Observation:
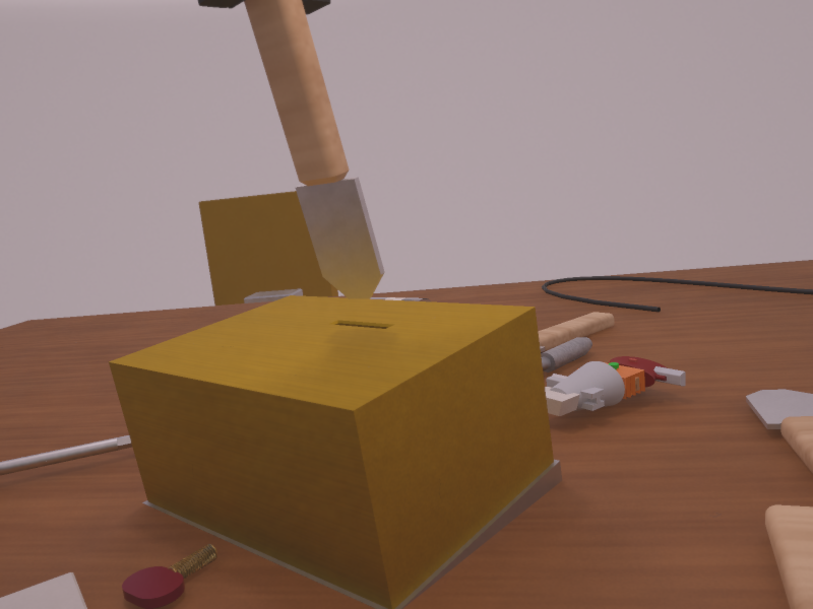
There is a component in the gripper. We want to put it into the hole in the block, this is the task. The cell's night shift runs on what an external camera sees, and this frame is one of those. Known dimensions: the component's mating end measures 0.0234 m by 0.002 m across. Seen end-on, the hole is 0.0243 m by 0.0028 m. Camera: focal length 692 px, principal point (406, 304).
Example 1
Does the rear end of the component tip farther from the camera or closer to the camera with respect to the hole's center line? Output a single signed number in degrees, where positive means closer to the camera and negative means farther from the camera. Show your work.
If it were straight, the component would be seen about 77° from end-on
It's seen about 72° from end-on
Its rear end leans 77 - 72 = 5° closer to the camera, so its tip points farther from the camera
Final answer: 5
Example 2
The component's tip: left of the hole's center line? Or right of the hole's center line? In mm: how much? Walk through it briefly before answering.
Tip at (359, 298), hole at (360, 324)
Gap along the axis ≈ 9.6 mm
Pushed straight in, it lands at (365, 327)
Its miss has a component of 4.0 px right
Scale that way ≈ 3.16 px/mm
Offset = 4.0 / 3.16 = 1.3 mm
Final answer: 1.3 mm right
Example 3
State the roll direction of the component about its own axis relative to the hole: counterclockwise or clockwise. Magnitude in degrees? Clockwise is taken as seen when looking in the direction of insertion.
5 deg counterclockwise
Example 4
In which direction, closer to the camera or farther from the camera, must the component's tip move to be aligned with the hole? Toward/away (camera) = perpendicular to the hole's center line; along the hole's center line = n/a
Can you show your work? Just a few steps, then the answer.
Tip at (359, 298), hole at (360, 324)
Gap along the axis ≈ 9.6 mm
Pushed straight in, it lands at (365, 327)
Its miss has a component of 4.4 px closer to the camera
Scale that way ≈ 0.82 px/mm
Offset = 4.4 / 0.82 = 5.4 mm
Final answer: Farther
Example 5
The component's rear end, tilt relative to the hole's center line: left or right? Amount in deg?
6 deg left
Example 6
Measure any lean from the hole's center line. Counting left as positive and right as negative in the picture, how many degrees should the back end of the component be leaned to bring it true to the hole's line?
-6°
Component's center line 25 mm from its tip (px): (337, 221)
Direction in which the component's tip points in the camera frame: [0.25, 0.91, 0.33]
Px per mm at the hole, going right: 3.1
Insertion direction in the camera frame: [0.16, 0.96, 0.24]
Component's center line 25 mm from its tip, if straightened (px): (345, 219)
